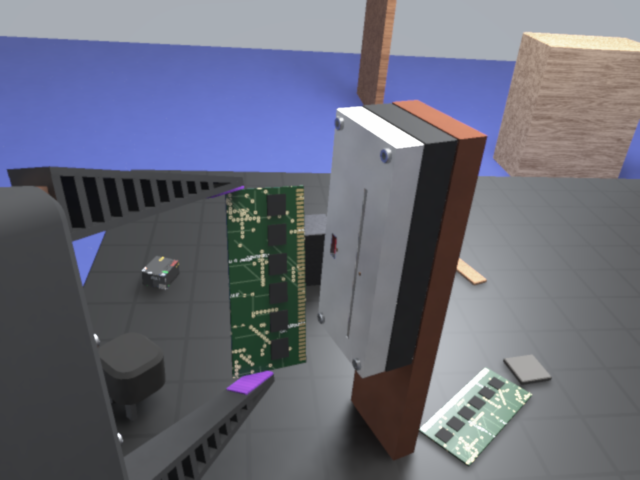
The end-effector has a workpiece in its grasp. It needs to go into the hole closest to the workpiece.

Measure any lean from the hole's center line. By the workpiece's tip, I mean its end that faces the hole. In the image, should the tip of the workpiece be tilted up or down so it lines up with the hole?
up

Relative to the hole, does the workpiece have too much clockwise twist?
No.

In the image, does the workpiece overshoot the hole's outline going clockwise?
No.

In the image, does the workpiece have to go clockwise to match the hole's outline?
Yes.

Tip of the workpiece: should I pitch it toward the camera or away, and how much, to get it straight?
Toward, 3°

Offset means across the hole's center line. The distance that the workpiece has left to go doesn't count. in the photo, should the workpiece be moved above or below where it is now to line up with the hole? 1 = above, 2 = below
2

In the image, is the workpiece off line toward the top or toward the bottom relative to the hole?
Toward the top
